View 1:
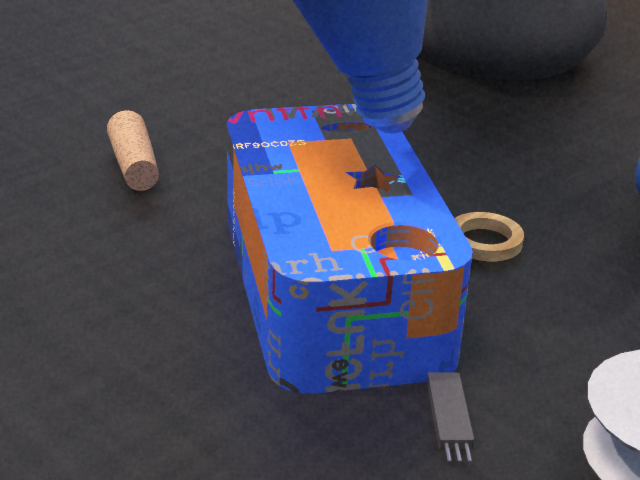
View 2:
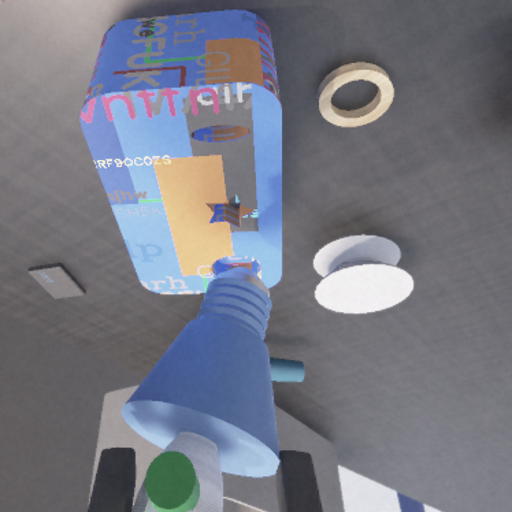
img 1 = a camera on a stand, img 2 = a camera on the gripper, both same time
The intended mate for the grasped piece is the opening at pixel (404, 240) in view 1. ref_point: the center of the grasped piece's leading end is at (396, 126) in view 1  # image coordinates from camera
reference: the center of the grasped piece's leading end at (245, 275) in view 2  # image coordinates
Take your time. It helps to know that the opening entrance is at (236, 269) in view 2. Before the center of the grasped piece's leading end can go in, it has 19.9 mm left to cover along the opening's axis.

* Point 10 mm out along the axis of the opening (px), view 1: (407, 208)
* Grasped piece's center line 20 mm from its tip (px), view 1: (380, 61)
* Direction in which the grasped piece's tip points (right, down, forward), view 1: [0.24, 0.82, 0.51]
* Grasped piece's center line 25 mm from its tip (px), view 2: (223, 352)
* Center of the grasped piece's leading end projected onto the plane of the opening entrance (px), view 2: (242, 223)
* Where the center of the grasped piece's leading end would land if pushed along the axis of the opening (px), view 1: (391, 187)
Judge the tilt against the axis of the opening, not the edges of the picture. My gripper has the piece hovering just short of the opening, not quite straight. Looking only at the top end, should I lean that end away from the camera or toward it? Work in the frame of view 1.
Away from the camera.
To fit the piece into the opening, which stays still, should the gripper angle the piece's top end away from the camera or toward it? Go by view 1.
Angle the top end 2 degrees away from the camera.
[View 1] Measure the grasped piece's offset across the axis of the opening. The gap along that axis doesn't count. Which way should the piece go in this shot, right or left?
It should go right.
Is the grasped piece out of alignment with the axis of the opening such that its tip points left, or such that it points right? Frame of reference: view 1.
Right
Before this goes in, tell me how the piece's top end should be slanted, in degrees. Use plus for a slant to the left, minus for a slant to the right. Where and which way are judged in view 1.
-16°
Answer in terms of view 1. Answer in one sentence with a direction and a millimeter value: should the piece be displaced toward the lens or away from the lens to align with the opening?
It should be displaced 28.6 mm toward the lens.
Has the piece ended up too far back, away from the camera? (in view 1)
Yes
